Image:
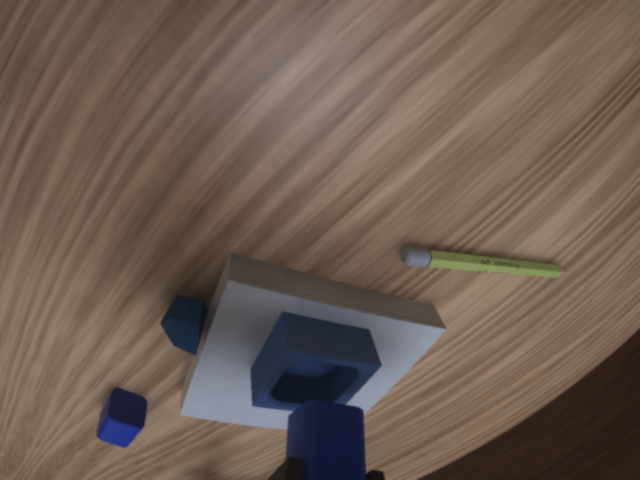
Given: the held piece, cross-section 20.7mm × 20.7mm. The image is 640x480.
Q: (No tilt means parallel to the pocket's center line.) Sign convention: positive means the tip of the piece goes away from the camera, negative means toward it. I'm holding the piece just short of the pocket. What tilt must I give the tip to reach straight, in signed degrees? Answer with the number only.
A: 6.1
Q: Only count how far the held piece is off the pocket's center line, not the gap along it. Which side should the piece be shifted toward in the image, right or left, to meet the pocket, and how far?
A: Left, 2 mm
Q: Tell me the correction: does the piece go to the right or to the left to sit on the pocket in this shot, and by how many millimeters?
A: To the left, 2 millimeters
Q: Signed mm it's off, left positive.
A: -2 mm
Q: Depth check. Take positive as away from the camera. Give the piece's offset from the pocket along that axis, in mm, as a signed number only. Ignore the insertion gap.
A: -4
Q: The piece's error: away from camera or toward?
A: Toward the camera.
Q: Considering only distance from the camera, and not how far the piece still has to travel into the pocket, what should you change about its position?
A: Move it farther from the camera
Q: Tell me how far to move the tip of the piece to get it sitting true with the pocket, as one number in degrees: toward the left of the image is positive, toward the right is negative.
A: 11.0°
